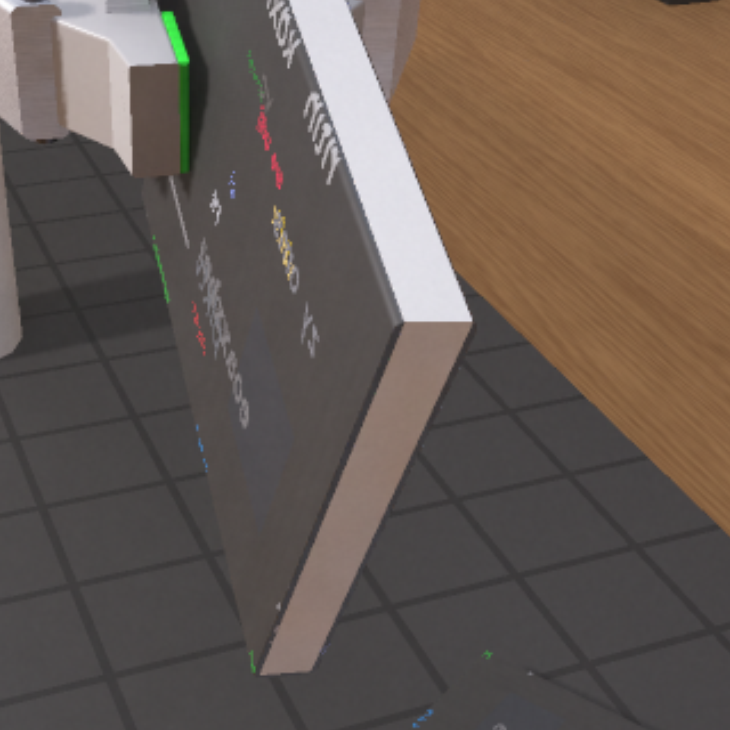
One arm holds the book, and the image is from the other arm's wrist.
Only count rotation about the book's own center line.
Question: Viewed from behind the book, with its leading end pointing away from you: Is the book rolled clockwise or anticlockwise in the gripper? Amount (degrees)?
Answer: anticlockwise, 9°
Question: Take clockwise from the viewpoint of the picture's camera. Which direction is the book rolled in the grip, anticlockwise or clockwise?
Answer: clockwise
